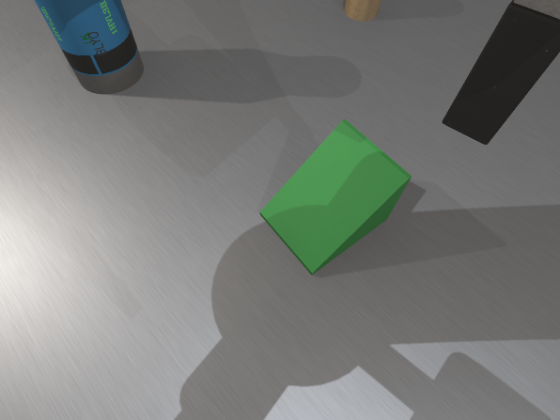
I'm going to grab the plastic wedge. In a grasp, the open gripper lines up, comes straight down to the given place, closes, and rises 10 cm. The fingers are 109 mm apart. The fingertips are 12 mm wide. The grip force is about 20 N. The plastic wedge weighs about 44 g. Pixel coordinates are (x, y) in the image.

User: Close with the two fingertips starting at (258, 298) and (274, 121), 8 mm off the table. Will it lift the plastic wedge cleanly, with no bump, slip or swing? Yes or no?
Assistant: No
